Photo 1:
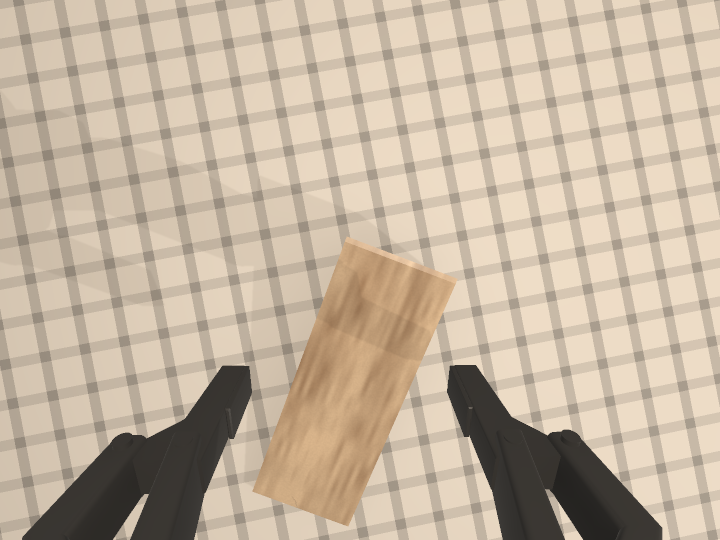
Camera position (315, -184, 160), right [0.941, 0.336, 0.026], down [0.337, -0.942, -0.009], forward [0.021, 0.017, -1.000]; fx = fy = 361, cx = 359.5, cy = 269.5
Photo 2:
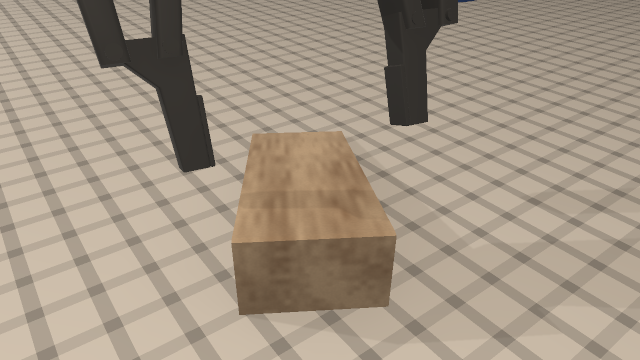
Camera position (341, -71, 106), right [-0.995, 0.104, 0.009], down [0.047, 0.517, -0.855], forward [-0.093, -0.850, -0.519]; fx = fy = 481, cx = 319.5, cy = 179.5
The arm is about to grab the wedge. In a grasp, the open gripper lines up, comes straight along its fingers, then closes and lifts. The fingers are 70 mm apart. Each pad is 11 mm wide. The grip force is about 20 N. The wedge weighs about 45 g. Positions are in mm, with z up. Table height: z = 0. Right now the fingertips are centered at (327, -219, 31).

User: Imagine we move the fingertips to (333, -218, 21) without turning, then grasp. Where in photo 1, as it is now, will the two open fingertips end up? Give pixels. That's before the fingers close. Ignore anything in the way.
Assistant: (273, 375) and (455, 374)

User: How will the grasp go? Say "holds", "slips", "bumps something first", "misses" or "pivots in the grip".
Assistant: misses
